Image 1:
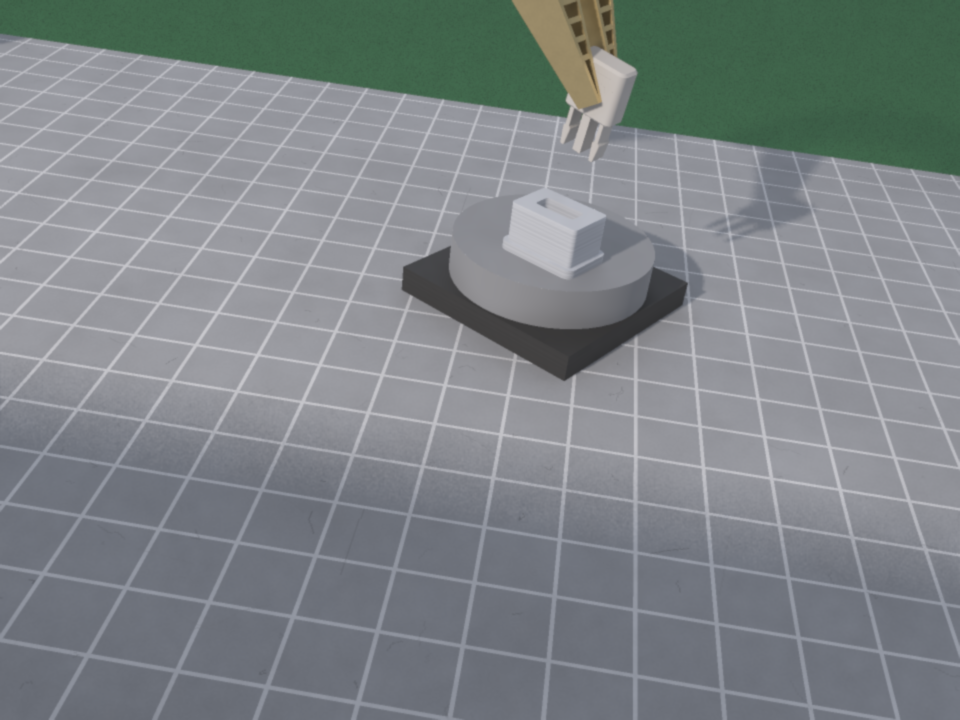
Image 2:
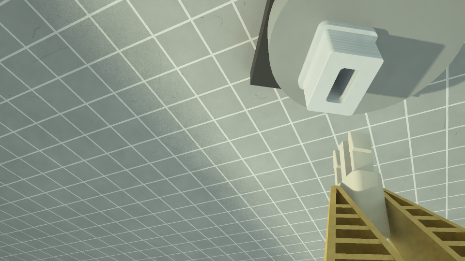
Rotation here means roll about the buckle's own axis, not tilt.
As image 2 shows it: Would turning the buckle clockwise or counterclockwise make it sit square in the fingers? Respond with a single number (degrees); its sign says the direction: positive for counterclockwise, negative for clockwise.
7
